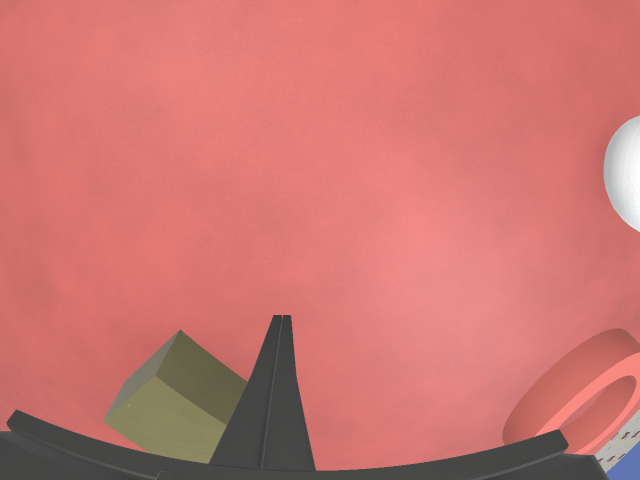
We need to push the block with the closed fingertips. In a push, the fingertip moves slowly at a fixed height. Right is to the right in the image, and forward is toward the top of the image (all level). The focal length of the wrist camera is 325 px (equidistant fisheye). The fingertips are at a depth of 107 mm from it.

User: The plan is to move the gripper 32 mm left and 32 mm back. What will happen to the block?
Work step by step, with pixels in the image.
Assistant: The push goes from (283, 332) to (211, 390).
In the image, it goes mostly left.
The center of mass is at (186, 414). Projected to the push's height, it's at (188, 406).
The push's line passes through the center of mass.
Pushing left, through the center of mass, slides it with almost no turn.
Answer: It slides along with almost no turn.

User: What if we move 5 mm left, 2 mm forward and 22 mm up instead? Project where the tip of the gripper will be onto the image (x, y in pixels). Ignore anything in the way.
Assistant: (260, 374)
